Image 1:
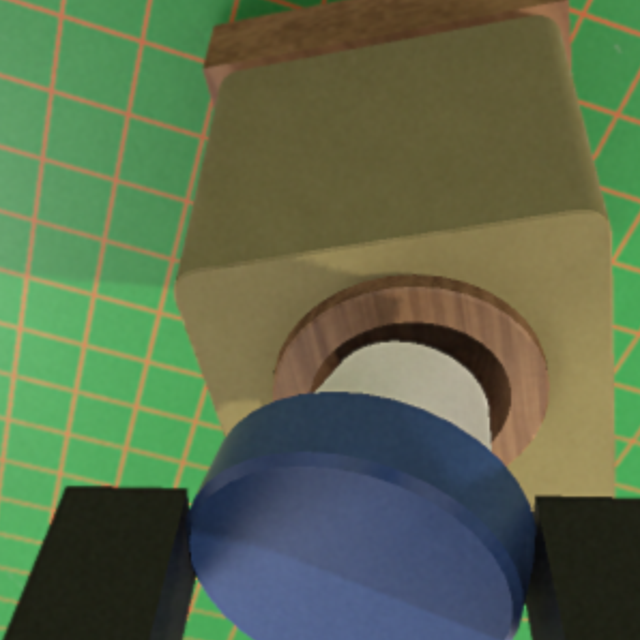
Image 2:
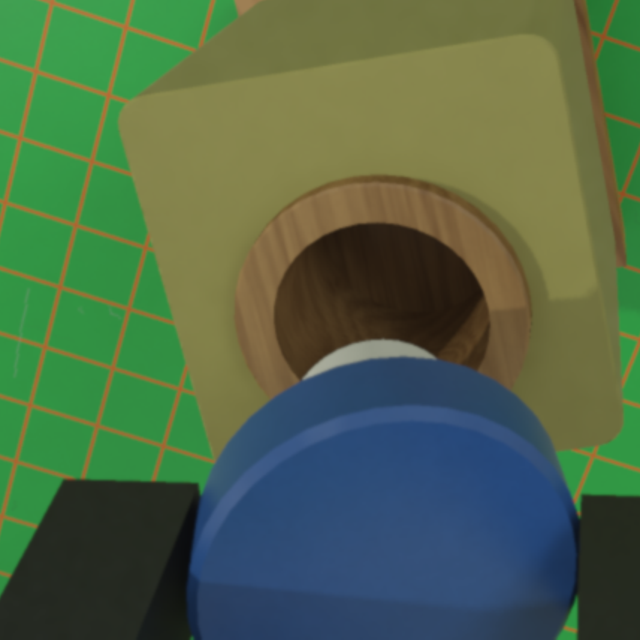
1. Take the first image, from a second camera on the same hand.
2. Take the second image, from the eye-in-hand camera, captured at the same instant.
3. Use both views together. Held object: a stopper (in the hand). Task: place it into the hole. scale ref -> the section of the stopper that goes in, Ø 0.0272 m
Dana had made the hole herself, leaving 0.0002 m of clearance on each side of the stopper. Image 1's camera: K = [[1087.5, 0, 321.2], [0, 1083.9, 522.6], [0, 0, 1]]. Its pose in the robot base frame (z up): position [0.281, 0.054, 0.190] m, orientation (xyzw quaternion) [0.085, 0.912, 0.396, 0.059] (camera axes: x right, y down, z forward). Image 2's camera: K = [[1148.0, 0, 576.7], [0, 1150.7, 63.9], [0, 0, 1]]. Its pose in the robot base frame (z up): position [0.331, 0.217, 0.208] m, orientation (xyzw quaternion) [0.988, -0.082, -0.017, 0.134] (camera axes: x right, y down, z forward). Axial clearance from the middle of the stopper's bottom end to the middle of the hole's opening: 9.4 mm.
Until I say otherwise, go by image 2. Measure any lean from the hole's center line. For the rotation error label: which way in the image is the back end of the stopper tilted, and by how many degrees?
Right, 13°

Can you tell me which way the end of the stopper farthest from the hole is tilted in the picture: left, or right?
Right

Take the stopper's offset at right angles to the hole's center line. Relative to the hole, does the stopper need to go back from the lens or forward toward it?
Forward toward the lens, 7 mm.

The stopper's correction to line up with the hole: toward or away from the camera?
Toward

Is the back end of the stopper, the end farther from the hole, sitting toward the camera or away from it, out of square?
Toward the camera

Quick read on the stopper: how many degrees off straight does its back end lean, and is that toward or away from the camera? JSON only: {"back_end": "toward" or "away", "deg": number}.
{"back_end": "toward", "deg": 5}

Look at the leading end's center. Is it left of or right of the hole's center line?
right

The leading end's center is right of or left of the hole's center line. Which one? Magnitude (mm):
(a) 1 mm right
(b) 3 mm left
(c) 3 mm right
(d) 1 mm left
c
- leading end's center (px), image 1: [408, 407]
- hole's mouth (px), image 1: [409, 403]
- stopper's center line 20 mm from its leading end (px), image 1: [369, 519]
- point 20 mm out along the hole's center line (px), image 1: [412, 508]
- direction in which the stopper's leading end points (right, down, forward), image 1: [0.27, -0.72, 0.64]
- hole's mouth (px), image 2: [381, 323]
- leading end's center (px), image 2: [375, 417]
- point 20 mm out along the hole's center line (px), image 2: [350, 410]
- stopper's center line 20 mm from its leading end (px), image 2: [386, 521]
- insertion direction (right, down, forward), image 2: [0.01, -0.27, 0.96]
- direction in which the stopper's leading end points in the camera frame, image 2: [-0.22, -0.25, 0.94]
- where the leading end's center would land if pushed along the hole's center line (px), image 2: [388, 376]
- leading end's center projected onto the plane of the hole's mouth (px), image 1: [407, 360]

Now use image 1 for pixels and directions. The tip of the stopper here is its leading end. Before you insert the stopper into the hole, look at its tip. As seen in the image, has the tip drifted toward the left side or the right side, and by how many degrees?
The right side, 14 degrees

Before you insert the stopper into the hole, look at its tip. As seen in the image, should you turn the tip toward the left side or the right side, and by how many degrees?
The left side, 14 degrees
